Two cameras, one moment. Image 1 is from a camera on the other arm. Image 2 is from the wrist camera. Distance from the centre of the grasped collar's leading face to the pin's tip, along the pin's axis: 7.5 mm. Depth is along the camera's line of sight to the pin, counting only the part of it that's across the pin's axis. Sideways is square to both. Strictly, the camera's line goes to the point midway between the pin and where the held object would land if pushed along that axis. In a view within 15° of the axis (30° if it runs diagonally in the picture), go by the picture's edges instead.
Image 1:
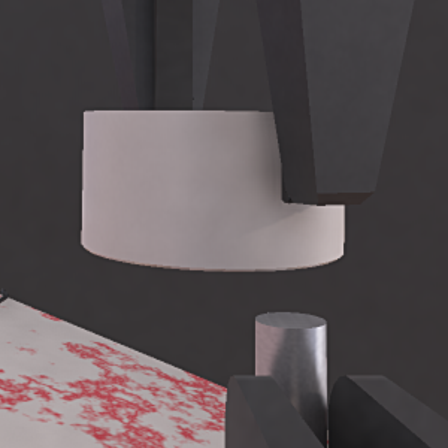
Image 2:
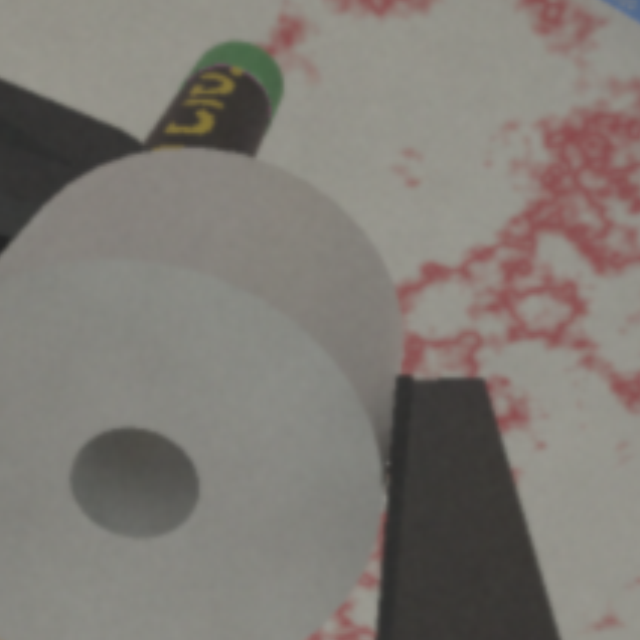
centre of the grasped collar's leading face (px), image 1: [210, 245]
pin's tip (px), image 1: [290, 320]
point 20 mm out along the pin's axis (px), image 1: [289, 147]
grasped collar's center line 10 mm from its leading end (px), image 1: [211, 168]
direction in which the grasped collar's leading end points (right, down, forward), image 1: [-0.02, 1.00, 0.00]
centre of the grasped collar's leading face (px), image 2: [203, 333]
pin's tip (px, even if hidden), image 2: [101, 332]
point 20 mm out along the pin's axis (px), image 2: [10, 497]
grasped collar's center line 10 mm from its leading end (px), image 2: [166, 414]
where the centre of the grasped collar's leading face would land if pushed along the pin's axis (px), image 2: [222, 283]
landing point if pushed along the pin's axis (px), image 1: [210, 304]

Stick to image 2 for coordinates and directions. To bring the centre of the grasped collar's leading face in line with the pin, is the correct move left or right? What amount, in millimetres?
7.9 mm left

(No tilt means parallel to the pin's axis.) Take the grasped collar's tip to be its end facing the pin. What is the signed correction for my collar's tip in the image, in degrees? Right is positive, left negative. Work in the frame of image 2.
-2.0°

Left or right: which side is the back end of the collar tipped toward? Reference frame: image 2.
Left

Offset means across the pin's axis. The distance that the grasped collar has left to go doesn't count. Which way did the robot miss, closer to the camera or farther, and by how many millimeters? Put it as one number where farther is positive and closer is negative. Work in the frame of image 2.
-9.1 mm

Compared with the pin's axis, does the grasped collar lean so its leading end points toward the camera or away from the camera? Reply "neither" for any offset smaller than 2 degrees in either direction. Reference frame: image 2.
neither

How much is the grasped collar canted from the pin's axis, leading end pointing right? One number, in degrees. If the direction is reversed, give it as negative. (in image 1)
-1.3
